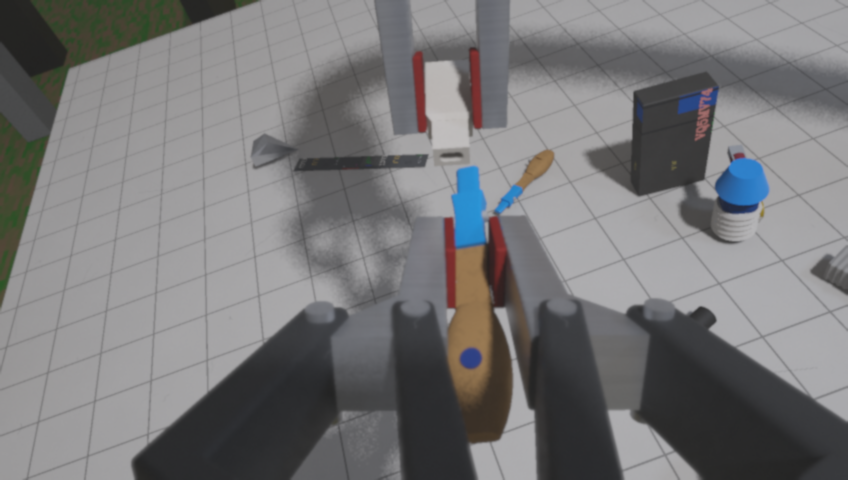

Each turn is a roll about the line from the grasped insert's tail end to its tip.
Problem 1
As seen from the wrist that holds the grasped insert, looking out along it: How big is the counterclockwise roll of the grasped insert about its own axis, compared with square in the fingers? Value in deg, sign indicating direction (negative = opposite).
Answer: 15.1

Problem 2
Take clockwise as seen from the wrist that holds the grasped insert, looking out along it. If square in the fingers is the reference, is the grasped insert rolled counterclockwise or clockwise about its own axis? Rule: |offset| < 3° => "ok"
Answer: Counterclockwise

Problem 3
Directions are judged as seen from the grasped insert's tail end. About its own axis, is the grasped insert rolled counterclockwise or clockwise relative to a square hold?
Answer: Counterclockwise
